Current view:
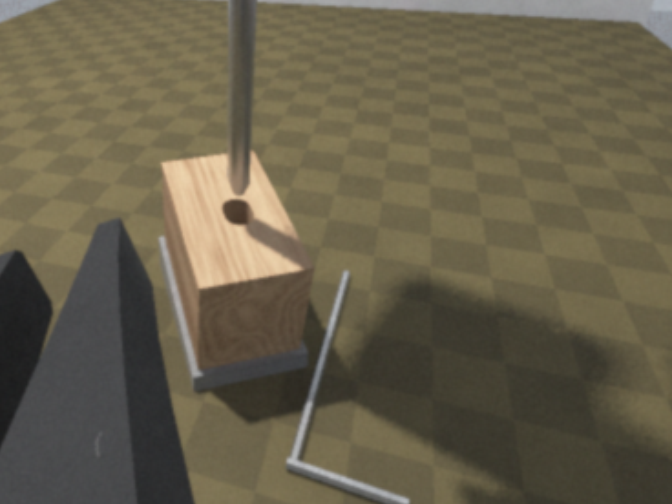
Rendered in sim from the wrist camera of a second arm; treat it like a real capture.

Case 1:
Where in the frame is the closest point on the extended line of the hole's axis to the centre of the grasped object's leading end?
(239, 184)
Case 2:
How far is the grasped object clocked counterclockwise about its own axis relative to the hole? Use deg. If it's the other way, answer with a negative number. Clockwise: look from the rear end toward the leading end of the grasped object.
-0.4
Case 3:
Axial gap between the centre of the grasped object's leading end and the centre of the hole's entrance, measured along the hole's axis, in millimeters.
10.8 mm
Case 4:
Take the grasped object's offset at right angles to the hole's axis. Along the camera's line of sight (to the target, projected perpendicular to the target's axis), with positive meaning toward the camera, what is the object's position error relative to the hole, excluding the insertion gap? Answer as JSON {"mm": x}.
{"mm": 2.8}
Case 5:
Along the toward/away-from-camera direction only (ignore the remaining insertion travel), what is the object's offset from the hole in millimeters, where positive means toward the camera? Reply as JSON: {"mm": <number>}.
{"mm": 2.8}
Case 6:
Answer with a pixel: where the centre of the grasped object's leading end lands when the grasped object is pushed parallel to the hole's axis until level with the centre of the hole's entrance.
(236, 217)
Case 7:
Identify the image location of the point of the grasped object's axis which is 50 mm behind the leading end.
(241, 32)
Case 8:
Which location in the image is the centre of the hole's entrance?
(237, 211)
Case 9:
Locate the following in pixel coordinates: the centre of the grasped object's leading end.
(237, 190)
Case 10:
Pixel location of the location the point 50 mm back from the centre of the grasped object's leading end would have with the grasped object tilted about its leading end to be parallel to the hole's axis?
(247, 33)
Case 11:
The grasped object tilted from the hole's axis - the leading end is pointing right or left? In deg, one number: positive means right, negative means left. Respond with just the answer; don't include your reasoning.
1.5
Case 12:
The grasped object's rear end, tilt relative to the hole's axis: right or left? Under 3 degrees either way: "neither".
neither
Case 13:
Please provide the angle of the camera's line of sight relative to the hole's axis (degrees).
48.2 degrees
